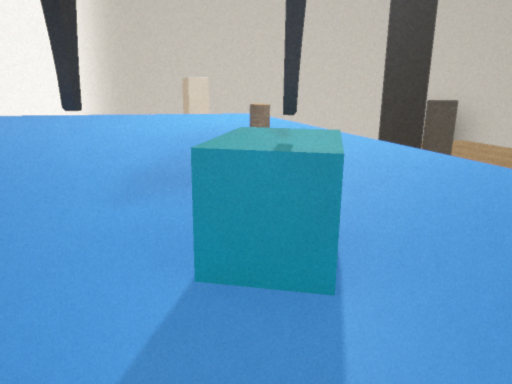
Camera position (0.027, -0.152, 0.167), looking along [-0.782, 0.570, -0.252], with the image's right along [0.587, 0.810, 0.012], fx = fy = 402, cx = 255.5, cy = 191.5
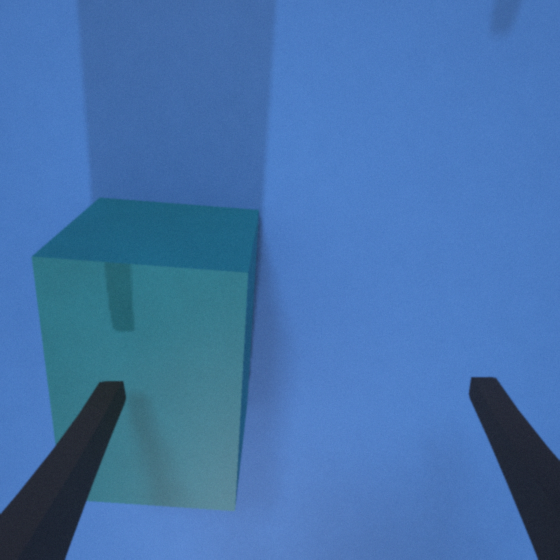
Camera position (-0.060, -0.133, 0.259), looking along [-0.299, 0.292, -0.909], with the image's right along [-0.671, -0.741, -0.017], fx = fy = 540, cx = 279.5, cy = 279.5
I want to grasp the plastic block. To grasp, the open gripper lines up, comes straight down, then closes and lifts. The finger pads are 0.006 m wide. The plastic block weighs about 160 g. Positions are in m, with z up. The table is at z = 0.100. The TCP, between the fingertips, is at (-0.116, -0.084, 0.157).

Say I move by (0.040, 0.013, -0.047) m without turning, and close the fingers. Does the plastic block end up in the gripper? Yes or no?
Yes

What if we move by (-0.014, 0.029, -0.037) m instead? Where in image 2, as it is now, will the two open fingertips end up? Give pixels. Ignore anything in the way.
(130, 395) and (381, 392)

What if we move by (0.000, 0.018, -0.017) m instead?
(98, 387) and (393, 383)

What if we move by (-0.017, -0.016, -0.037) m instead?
(240, 319) and (511, 315)

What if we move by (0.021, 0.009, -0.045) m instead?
(94, 271) and (359, 267)

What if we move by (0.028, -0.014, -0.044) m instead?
(124, 206) and (406, 200)
